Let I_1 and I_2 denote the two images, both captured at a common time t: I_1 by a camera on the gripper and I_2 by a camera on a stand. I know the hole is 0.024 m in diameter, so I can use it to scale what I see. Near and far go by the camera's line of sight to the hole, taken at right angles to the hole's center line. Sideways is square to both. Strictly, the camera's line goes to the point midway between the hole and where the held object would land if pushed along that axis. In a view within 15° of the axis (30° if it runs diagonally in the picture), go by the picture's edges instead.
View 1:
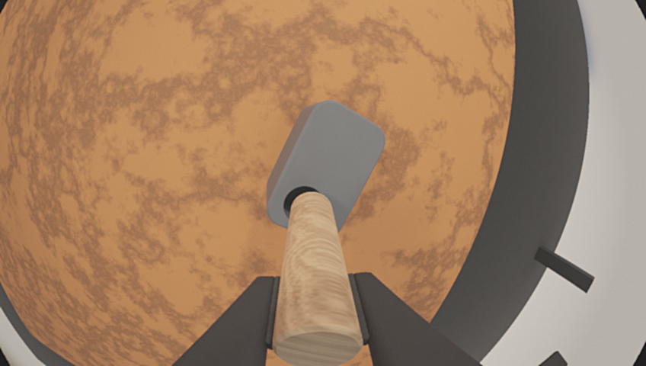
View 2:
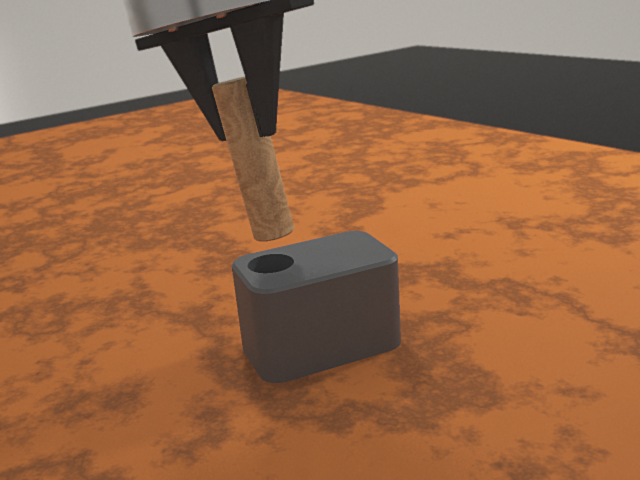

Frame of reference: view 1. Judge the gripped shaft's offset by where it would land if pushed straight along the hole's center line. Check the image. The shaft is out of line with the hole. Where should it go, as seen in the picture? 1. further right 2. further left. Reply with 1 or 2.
2

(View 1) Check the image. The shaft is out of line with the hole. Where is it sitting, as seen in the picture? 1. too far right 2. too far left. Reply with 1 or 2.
1

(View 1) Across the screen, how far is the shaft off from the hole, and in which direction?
2.8 mm to the right

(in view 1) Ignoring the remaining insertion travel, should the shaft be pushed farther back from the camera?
Yes.

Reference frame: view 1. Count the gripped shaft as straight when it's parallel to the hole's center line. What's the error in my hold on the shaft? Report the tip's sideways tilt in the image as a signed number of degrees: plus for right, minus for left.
10°

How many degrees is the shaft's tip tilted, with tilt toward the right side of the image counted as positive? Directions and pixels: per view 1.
10°
